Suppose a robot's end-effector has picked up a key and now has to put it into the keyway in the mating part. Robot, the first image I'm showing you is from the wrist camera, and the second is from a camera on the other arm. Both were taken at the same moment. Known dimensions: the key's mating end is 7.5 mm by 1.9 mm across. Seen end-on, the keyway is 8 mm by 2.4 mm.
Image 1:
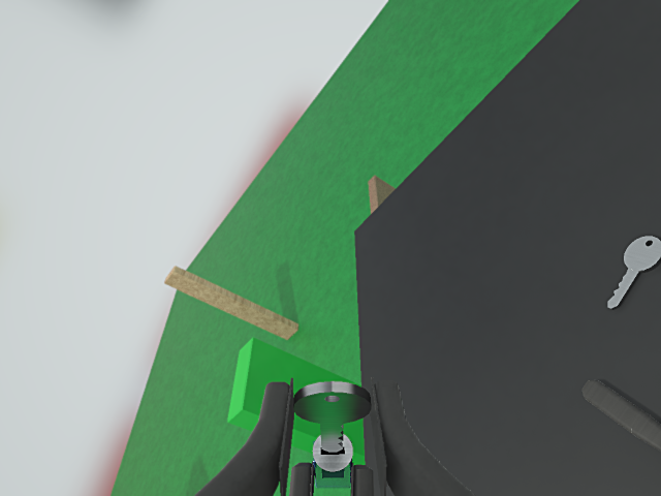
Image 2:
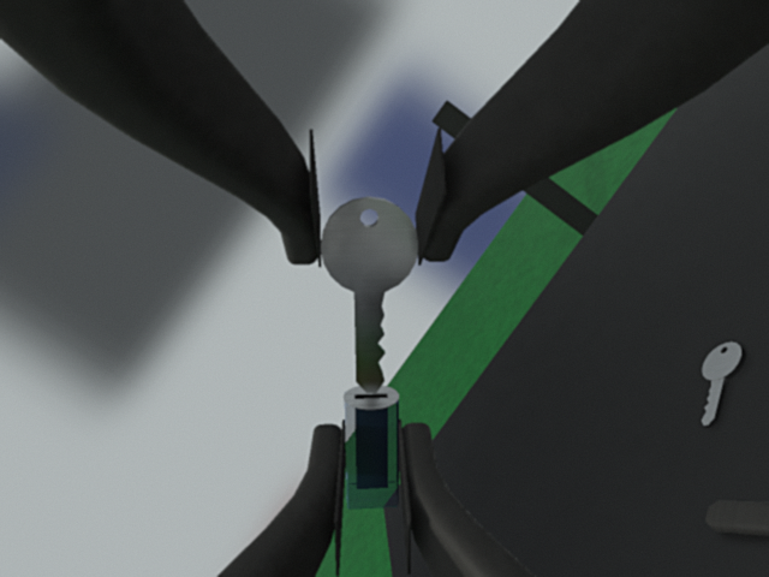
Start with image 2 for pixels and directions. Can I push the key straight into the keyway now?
Yes. It's lined up and straight, so guide it straight in.
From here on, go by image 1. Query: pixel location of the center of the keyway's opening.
(332, 450)
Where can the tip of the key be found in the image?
(333, 449)
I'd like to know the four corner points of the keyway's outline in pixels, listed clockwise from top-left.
(320, 447), (344, 447), (344, 454), (320, 454)
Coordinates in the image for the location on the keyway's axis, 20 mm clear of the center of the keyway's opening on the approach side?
(332, 427)
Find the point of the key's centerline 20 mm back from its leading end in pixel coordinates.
(332, 425)
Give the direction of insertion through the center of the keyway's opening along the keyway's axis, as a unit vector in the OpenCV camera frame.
[0.01, 0.65, 0.76]
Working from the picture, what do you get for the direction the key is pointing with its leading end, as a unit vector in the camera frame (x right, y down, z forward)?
[0.01, 0.65, 0.76]
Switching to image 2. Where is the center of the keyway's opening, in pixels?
(371, 396)
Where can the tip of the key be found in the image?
(371, 391)
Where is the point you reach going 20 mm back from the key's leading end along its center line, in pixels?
(370, 312)
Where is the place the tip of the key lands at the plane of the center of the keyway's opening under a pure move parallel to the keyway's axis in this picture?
(371, 396)
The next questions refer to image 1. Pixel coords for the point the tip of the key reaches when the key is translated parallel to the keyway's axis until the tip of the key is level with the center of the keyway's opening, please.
(333, 450)
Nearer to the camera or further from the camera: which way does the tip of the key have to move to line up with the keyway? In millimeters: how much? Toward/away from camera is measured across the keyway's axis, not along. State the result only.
0.0 mm
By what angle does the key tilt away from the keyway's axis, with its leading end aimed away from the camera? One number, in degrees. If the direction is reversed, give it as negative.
0
